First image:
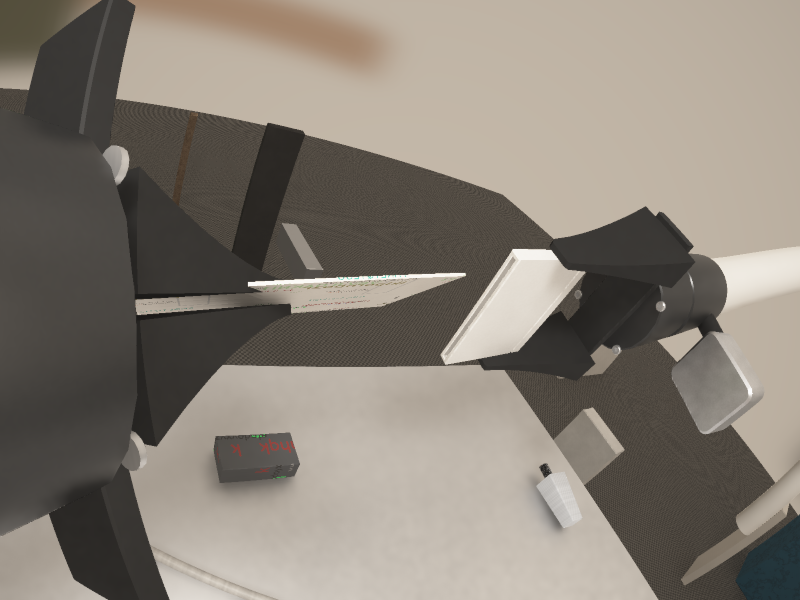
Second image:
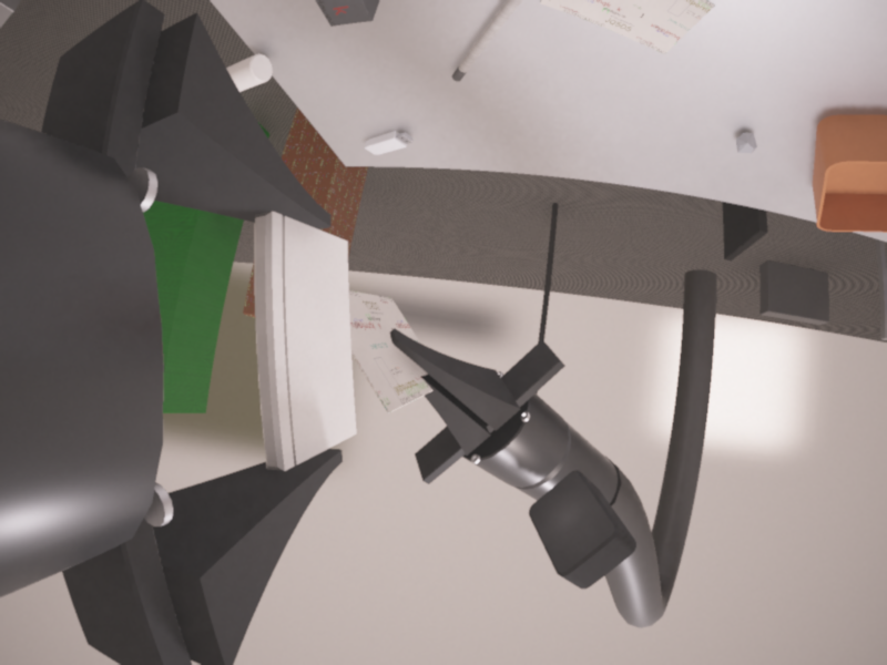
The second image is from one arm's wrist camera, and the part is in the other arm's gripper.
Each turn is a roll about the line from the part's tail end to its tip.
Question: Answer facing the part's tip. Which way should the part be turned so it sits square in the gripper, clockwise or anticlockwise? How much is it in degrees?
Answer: 9.2° anticlockwise

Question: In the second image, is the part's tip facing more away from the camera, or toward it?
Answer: Toward

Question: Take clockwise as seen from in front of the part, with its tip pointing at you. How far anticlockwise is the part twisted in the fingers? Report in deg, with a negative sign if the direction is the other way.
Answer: -9.2
